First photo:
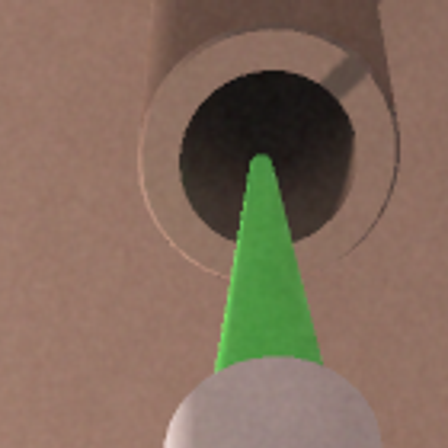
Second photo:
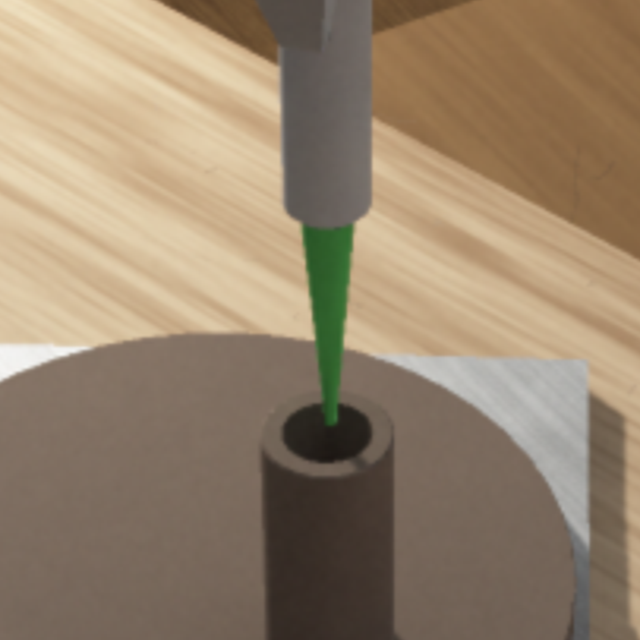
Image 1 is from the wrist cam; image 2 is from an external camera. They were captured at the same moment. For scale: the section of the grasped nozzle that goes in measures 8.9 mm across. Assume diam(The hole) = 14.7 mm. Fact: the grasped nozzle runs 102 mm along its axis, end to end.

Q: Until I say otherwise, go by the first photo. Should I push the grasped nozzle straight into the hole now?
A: Yes. It's lined up and straight, so guide it straight in.
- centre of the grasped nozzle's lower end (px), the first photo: (261, 165)
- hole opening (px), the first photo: (268, 162)
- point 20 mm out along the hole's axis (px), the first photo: (272, 271)
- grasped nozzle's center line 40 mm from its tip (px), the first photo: (270, 417)
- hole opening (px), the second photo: (327, 432)
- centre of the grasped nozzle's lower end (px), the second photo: (330, 422)
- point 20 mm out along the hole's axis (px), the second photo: (326, 336)
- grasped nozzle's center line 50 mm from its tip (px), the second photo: (327, 173)
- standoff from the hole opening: 1.7 mm
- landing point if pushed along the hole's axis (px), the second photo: (330, 430)
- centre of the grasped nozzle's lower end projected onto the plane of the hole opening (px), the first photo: (261, 156)

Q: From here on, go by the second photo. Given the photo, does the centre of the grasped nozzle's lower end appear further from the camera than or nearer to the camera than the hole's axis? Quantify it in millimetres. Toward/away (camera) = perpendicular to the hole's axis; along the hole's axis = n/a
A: further, 0.5 mm
